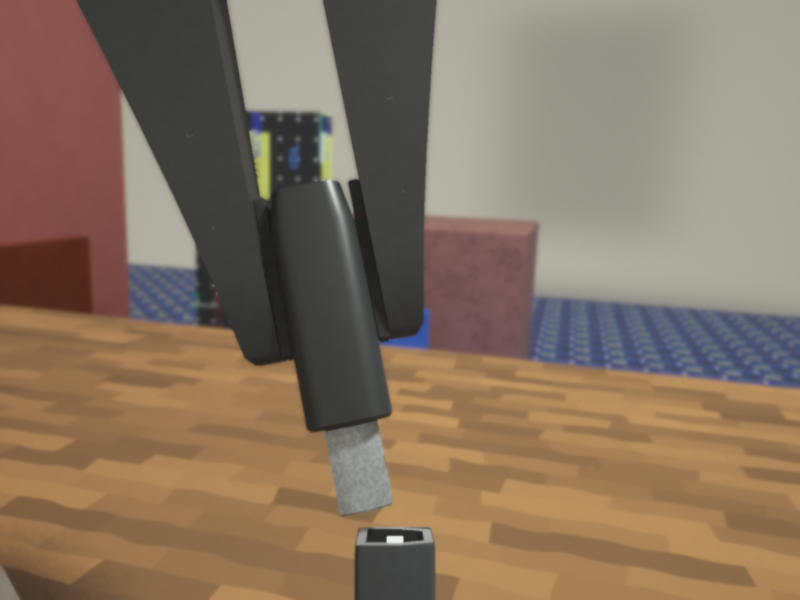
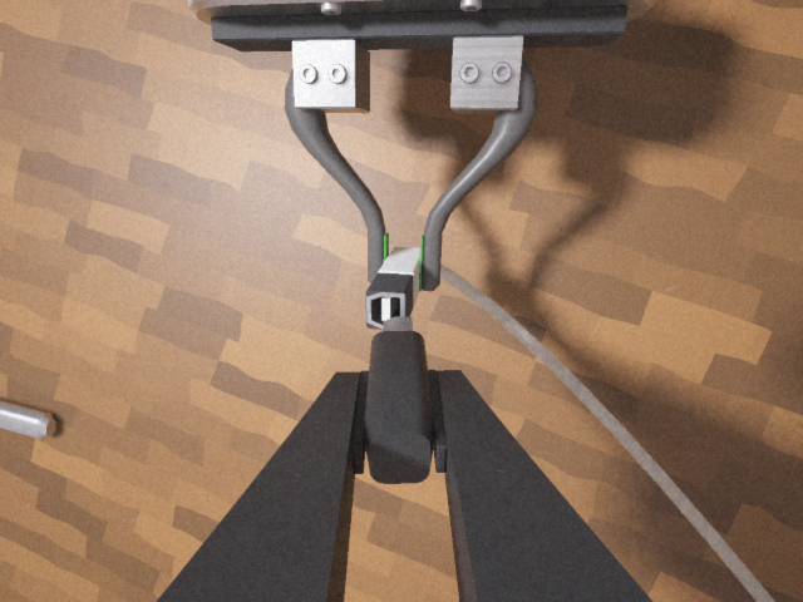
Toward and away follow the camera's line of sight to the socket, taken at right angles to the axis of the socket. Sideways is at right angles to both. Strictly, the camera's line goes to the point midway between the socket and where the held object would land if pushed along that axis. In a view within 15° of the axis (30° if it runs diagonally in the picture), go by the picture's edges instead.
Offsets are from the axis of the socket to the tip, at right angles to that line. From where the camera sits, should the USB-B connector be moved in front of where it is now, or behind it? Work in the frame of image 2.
in front
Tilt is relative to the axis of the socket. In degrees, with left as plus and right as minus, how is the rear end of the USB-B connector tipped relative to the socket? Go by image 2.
-10°
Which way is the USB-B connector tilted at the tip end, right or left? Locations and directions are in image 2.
Left
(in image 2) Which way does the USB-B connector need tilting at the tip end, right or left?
Right
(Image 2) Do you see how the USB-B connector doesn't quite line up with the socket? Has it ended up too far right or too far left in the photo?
It's ended up too far right.
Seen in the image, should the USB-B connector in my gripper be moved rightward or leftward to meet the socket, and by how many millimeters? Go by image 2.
Leftward, 5.0 mm
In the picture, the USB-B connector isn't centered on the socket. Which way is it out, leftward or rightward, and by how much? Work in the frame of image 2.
Rightward, 5.0 mm
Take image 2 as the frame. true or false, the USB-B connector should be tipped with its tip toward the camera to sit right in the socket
true
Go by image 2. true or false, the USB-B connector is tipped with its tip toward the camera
false
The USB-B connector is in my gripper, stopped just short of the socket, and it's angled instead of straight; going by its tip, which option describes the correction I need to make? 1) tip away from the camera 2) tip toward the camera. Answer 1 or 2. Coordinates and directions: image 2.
2
